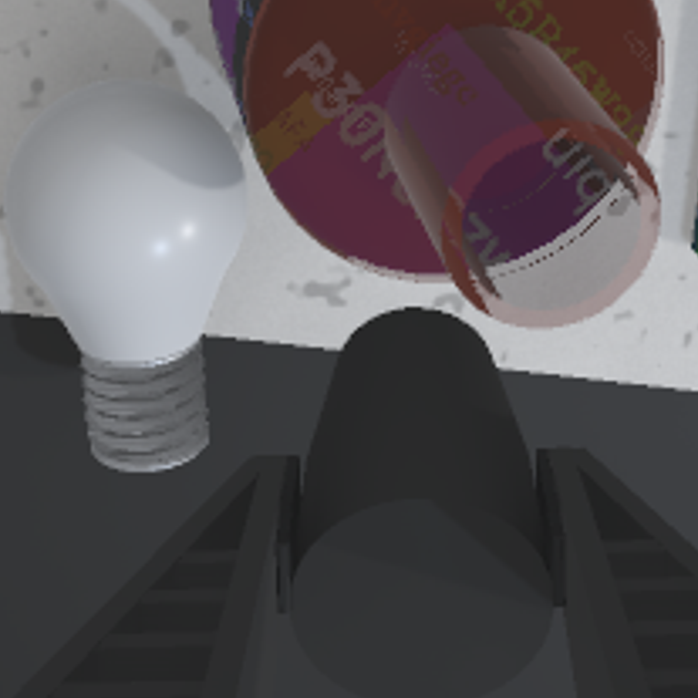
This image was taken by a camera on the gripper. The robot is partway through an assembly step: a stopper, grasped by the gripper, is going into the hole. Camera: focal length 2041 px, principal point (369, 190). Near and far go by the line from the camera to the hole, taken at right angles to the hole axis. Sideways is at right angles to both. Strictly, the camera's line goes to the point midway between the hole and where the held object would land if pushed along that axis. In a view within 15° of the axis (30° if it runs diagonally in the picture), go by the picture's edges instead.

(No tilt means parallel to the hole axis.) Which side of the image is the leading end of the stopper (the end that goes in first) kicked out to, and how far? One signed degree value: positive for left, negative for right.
-11.8°

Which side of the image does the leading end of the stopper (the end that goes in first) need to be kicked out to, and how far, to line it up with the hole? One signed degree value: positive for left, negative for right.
11.8°

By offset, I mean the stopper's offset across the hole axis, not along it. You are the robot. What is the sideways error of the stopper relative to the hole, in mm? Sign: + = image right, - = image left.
-17.7 mm

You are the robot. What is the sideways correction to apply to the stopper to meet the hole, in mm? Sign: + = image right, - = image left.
+17.7 mm
